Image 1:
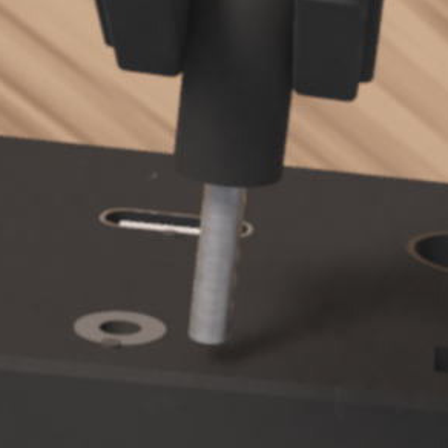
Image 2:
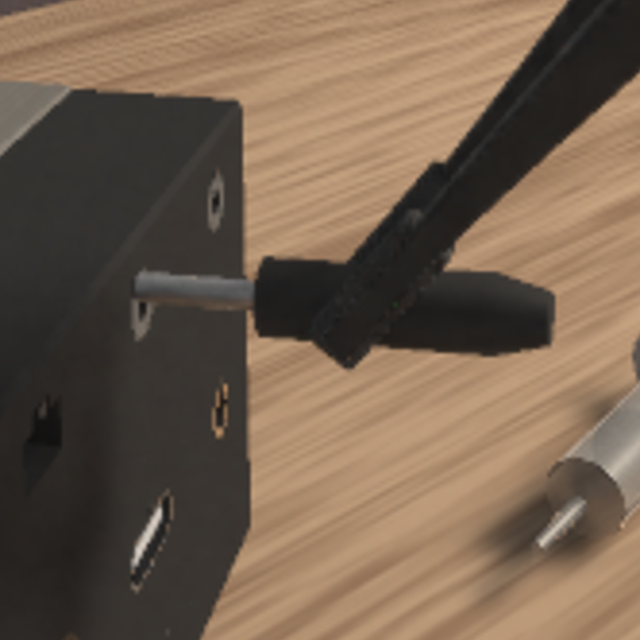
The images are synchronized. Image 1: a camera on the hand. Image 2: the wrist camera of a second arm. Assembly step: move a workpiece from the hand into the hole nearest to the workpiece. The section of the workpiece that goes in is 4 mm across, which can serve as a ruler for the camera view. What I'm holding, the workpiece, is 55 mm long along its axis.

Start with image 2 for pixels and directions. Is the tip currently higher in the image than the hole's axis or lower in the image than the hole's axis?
higher

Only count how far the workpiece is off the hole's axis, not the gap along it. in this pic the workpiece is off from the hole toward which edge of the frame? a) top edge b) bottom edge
a

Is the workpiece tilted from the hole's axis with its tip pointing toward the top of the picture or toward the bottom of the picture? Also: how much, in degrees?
1° down

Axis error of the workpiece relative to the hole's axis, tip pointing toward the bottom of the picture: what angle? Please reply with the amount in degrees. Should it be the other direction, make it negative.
1

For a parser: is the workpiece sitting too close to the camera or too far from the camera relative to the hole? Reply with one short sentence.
It is too close to the camera.

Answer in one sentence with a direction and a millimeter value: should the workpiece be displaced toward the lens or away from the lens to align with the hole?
It should be displaced 12.4 mm away from the lens.

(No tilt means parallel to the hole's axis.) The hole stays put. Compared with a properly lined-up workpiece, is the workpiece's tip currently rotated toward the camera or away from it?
The tip is rotated 3° away from the camera.

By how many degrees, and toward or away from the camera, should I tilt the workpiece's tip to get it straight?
3 degrees, toward the camera.
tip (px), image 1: [208, 340]
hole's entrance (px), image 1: [120, 328]
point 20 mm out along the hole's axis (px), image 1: [133, 143]
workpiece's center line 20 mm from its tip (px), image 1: [229, 150]
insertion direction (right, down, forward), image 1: [-0.12, 0.97, 0.23]
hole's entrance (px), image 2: [142, 305]
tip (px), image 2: [136, 287]
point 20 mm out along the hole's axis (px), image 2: [279, 319]
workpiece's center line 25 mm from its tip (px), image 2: [315, 300]
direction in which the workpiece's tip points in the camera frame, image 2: [-0.96, -0.03, 0.29]
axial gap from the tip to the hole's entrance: 2.6 mm
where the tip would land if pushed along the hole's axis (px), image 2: [117, 285]
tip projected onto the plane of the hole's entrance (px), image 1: [206, 365]
